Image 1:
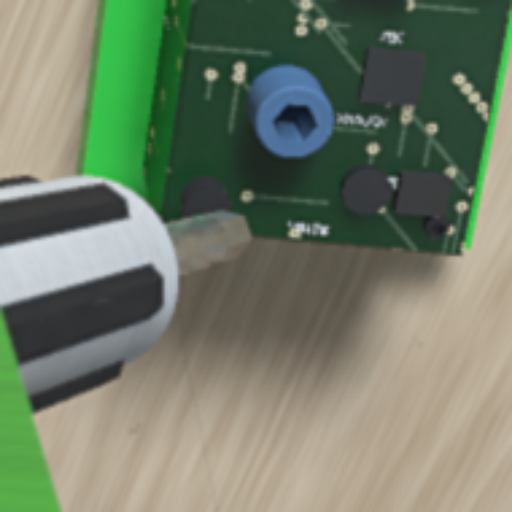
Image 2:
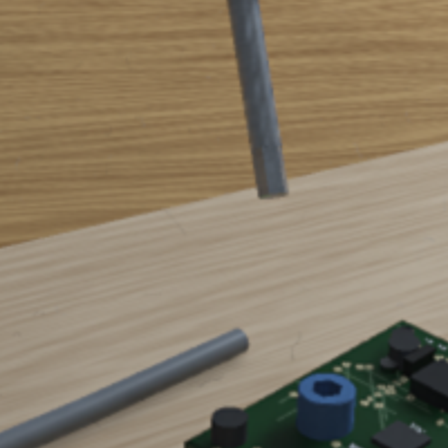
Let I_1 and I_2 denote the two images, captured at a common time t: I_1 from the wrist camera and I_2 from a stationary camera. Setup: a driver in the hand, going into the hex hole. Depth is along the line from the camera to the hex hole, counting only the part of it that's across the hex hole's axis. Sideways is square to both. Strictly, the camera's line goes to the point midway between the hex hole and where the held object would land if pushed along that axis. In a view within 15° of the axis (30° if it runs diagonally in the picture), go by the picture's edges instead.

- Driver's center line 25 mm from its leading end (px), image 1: (161, 252)
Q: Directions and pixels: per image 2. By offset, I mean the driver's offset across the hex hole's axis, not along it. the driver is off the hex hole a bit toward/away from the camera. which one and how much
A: away, 10 mm
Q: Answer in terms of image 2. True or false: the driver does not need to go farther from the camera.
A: True
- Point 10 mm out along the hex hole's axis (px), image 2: (329, 346)
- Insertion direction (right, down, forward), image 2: [-0.08, 0.91, 0.41]
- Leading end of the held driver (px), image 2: (273, 197)
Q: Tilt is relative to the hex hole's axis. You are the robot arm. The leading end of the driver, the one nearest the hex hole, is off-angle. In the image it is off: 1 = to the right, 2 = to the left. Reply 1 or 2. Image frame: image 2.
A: 1
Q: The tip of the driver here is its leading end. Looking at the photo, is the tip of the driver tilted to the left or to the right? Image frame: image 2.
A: To the right.
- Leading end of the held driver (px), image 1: (230, 233)
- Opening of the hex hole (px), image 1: (295, 123)
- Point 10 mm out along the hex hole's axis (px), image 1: (308, 150)
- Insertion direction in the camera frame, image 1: [0.01, -0.29, 0.96]
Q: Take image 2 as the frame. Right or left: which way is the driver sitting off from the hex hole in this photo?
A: left
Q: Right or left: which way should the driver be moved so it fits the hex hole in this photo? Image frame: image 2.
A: right
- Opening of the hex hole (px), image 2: (326, 388)
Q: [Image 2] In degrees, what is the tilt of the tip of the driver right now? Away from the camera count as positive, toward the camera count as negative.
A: -32.6°
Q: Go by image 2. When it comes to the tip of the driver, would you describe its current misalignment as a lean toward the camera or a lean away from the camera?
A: Toward
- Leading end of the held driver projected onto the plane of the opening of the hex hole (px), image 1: (190, 120)
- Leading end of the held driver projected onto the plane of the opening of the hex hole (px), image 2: (267, 360)
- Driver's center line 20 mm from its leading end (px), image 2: (258, 100)
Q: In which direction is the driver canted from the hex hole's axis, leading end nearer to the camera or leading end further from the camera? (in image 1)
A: Further
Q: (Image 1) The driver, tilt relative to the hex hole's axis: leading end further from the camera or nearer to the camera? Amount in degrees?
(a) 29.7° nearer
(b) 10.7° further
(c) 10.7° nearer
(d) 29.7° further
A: d
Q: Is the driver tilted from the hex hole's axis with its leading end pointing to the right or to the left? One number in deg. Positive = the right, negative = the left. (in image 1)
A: 18.4
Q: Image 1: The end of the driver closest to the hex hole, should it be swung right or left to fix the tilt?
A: It should be swung left.
